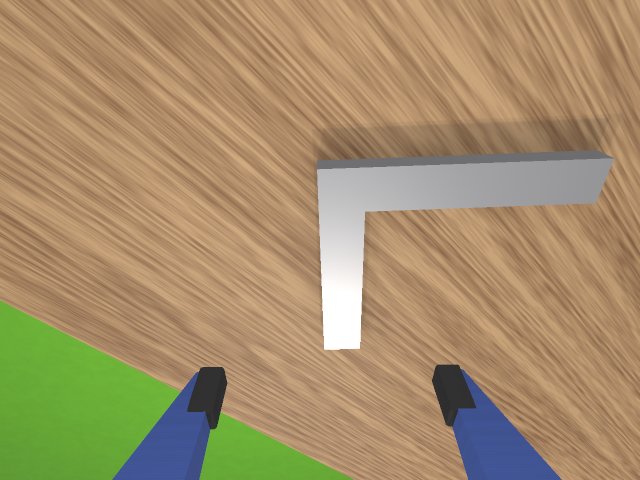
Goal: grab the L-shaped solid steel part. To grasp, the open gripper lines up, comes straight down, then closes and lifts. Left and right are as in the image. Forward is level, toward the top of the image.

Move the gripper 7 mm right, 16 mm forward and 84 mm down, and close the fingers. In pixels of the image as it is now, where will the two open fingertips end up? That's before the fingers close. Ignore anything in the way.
(272, 201) and (402, 201)

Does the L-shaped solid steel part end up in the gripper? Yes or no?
No

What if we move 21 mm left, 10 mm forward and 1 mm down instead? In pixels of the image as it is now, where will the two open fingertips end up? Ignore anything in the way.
(146, 349) and (364, 347)

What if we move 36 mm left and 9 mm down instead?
(120, 352) and (314, 350)

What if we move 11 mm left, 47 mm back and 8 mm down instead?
(219, 436) and (379, 434)

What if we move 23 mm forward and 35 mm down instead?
(237, 246) and (416, 245)
